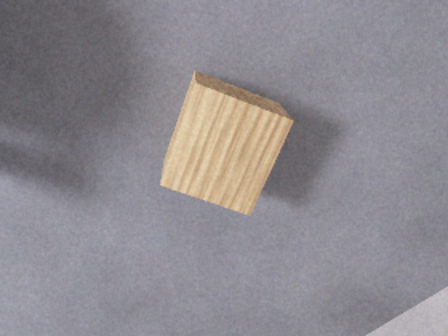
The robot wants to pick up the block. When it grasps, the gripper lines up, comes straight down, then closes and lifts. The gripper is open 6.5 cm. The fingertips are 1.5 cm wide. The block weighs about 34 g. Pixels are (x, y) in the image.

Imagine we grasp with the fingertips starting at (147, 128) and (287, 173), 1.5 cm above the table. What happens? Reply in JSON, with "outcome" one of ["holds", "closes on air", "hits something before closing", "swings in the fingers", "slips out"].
{"outcome": "holds"}
